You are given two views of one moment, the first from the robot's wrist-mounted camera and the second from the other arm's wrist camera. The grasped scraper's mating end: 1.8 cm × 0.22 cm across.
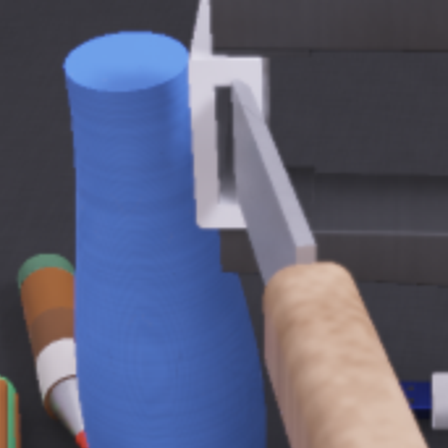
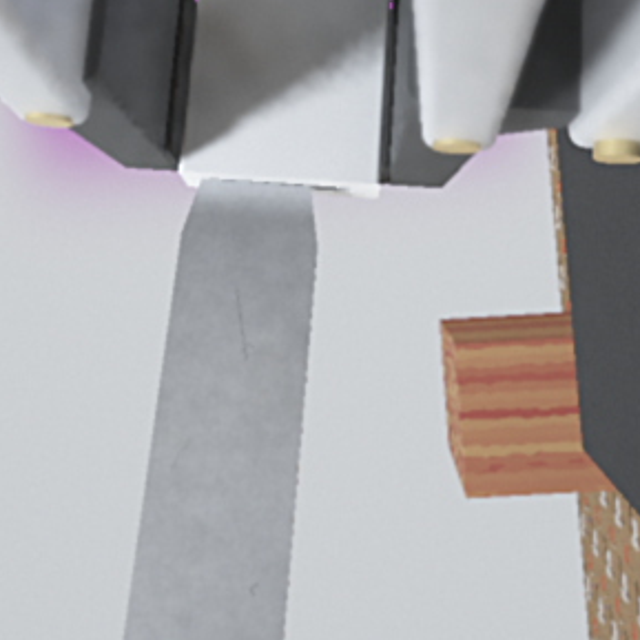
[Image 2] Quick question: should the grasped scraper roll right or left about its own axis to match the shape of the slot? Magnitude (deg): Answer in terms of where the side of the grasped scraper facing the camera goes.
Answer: 0°
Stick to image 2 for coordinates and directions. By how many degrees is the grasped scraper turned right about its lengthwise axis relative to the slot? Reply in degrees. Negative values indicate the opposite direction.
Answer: 0
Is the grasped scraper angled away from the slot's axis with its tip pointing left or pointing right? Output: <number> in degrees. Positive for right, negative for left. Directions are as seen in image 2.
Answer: +1
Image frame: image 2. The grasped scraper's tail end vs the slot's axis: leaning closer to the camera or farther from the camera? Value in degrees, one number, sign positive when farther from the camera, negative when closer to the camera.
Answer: -10
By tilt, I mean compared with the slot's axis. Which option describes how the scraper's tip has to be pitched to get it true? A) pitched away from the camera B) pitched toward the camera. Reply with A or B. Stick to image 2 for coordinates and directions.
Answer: B
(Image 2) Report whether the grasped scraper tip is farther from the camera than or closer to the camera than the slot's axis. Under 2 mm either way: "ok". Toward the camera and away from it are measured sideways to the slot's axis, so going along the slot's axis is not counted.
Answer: ok
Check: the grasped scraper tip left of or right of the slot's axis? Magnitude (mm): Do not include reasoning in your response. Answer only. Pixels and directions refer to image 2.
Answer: left, 3.4 mm
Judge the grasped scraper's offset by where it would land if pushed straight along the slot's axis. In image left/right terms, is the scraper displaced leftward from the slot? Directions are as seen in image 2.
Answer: Yes
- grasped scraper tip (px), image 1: (237, 127)
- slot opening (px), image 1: (228, 147)
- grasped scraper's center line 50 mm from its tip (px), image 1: (293, 280)
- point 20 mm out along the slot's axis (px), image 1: (221, 204)
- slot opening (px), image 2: (281, 185)
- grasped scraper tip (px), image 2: (256, 184)
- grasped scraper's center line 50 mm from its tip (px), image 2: (209, 590)
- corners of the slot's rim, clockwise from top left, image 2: (209, 178), (352, 187), (351, 192), (211, 183)
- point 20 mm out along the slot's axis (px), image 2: (268, 335)
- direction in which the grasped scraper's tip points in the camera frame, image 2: [0.08, -0.89, 0.44]
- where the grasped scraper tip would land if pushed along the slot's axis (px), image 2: (256, 181)
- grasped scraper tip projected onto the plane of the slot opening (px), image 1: (237, 126)
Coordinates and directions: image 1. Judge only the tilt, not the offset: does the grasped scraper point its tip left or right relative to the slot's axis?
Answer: left
